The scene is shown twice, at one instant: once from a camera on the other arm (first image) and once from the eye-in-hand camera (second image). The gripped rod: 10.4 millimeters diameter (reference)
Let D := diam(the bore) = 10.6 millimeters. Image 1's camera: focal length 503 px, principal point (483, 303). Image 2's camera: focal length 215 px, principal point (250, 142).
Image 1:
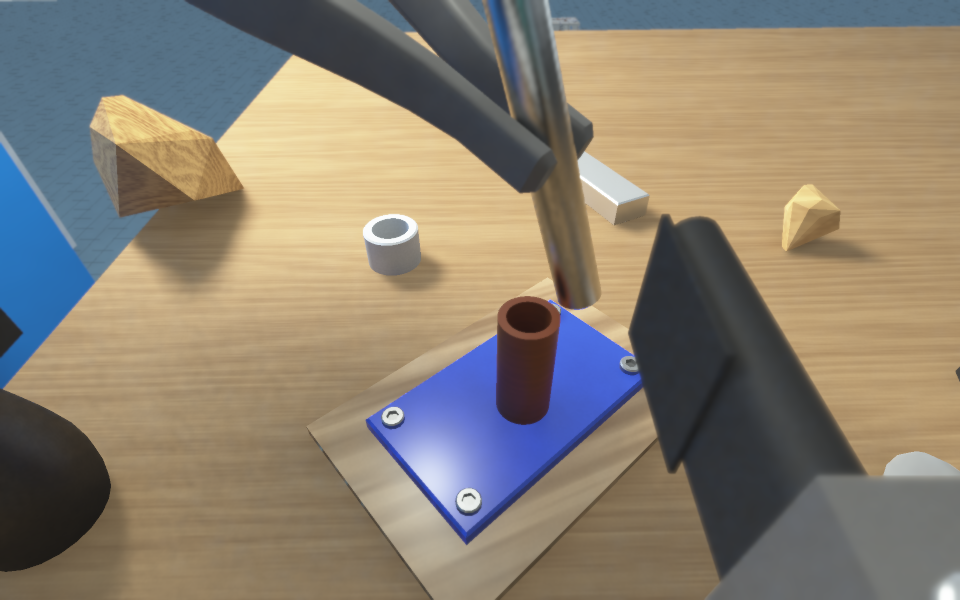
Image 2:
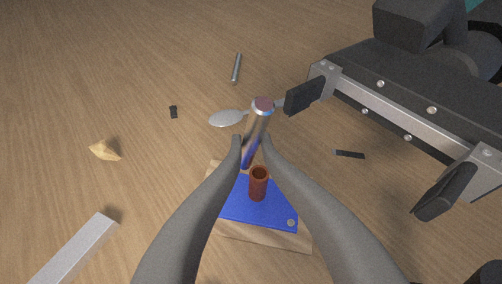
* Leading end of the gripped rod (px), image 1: (580, 298)
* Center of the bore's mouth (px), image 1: (528, 316)
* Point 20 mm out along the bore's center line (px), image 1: (534, 246)
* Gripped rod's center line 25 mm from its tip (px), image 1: (560, 206)
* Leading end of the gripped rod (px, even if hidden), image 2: (244, 163)
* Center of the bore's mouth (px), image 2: (259, 173)
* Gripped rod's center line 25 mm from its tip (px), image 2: (248, 150)
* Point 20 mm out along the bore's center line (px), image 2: (261, 156)
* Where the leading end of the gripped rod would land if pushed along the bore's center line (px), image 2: (244, 164)
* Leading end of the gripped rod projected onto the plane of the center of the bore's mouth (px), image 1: (579, 303)
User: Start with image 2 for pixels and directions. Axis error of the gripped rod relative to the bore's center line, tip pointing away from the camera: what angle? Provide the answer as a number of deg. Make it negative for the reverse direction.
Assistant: 15
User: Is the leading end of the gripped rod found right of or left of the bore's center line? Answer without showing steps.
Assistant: Left
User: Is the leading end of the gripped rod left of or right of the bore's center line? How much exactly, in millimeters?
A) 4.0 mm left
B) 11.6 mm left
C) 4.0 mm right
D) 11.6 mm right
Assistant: B
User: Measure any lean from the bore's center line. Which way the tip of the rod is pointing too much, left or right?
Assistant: It points too much to the left.
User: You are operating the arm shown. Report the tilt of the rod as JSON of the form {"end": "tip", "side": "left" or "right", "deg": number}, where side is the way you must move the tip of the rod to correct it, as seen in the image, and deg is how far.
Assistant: {"end": "tip", "side": "right", "deg": 7}
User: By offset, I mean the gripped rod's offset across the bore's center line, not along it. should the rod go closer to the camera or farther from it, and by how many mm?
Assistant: closer to the camera, 6.3 mm
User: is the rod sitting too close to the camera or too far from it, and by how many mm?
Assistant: too far from the camera, 6.3 mm
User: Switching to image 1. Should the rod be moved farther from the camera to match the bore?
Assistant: No
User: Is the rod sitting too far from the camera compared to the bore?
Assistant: Yes
